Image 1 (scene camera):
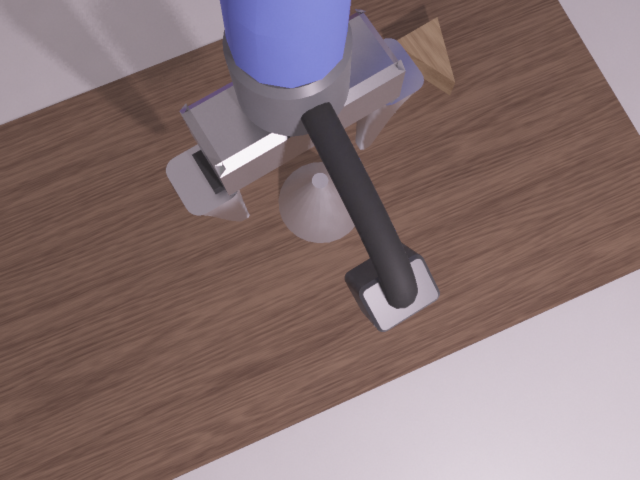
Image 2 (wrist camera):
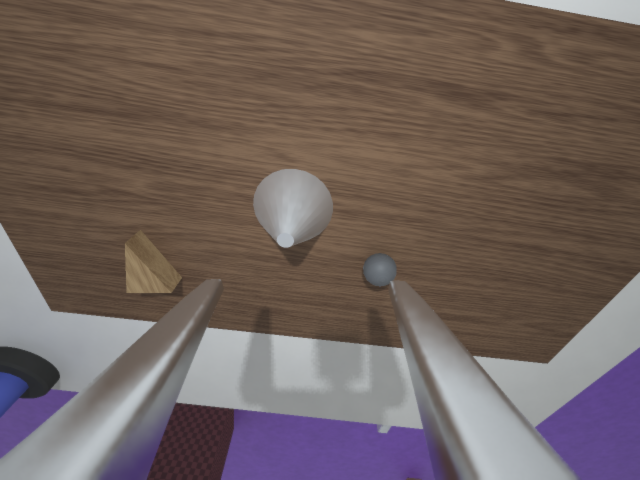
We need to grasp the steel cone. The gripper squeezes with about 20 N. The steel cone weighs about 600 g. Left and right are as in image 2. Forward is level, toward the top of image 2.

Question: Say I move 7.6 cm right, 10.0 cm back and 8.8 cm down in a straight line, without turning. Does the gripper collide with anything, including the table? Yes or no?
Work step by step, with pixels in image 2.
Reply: Path of the gripper's tip: [305, 285] to [392, 302]
Height above the table: 10.9 cm to 2.2 cm
Nothing is in the way.
Answer: No
